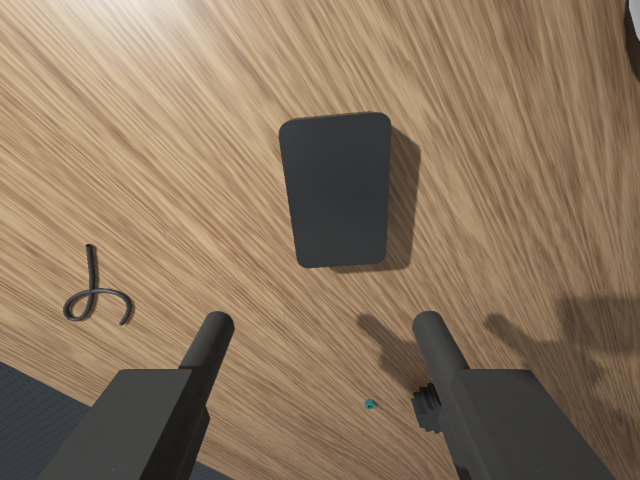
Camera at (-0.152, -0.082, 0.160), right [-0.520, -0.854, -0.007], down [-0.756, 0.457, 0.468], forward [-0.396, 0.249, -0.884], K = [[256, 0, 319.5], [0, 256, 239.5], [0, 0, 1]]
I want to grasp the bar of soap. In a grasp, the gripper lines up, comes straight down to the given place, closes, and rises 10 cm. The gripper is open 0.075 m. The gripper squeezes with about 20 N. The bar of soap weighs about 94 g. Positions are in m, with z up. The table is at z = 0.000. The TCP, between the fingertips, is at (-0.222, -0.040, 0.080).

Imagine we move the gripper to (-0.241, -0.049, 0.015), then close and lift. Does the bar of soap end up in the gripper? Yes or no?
No
